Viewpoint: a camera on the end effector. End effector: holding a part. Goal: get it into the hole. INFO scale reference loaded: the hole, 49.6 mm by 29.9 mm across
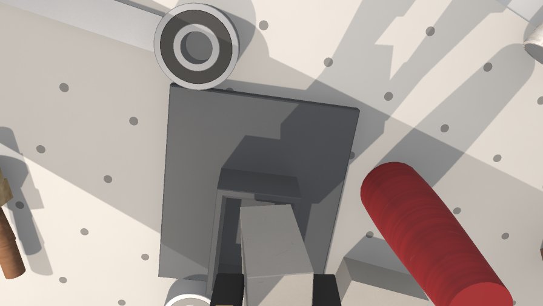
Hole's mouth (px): (251, 248)
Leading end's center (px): (265, 245)
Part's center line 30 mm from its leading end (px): (273, 290)
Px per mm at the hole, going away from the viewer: 1.8
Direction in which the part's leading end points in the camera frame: [-0.12, -0.36, 0.93]
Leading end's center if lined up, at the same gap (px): (251, 261)
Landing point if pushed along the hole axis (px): (265, 234)

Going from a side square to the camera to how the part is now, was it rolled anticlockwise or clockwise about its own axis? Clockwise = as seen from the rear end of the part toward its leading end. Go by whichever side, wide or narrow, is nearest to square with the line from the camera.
Clockwise

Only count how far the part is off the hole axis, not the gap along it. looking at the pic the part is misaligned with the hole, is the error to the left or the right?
to the right

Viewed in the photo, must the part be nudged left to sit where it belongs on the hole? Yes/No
Yes

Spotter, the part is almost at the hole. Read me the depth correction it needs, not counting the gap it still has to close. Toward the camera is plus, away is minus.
-8.0 mm

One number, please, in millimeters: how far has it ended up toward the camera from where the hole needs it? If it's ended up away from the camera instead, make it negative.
+8.0 mm

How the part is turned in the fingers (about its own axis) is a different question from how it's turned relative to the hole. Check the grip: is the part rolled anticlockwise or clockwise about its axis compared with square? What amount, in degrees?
0°

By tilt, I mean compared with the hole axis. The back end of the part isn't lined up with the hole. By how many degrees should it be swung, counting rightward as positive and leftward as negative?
-5°

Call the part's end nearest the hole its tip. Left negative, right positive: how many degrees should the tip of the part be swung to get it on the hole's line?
5°

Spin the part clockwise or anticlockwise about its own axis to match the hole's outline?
Clockwise
